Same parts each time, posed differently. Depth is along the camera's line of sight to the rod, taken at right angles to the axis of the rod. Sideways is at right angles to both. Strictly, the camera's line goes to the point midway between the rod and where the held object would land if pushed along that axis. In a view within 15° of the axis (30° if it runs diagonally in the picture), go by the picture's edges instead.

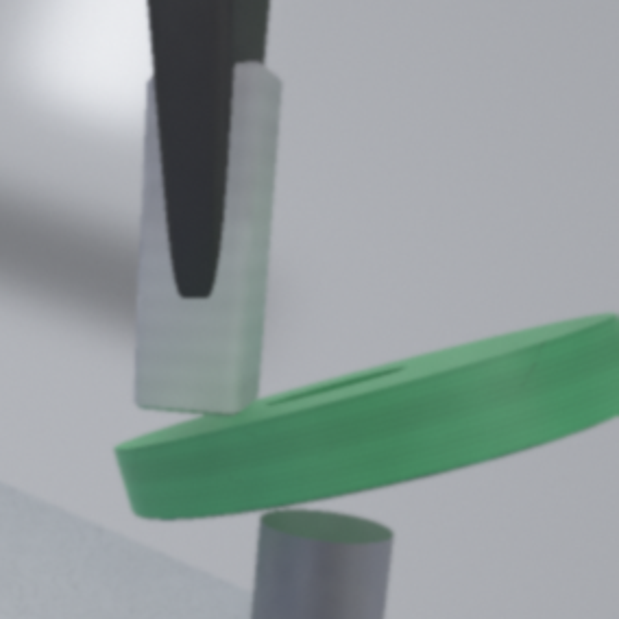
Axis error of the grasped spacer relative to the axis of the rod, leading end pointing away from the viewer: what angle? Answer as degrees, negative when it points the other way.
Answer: -3
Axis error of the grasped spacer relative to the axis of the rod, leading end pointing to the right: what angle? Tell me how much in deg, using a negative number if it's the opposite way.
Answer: 21

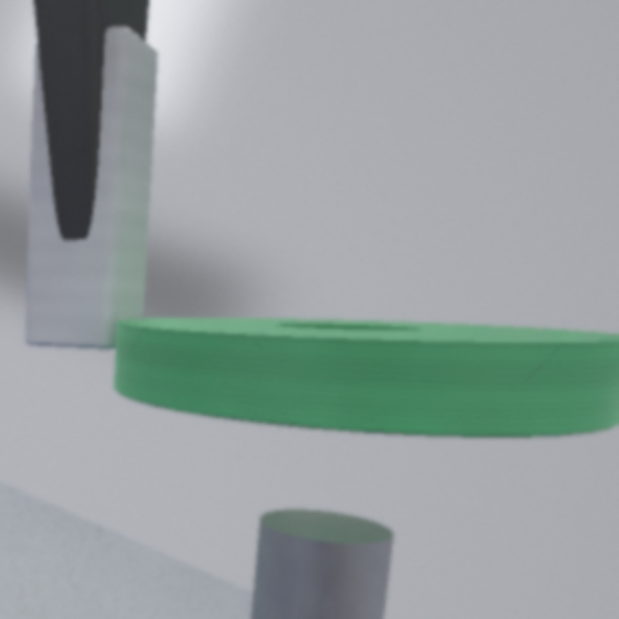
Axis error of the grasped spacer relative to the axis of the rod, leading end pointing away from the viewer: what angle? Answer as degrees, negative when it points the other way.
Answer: 0
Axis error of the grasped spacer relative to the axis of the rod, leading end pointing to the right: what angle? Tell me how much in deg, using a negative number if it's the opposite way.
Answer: 0
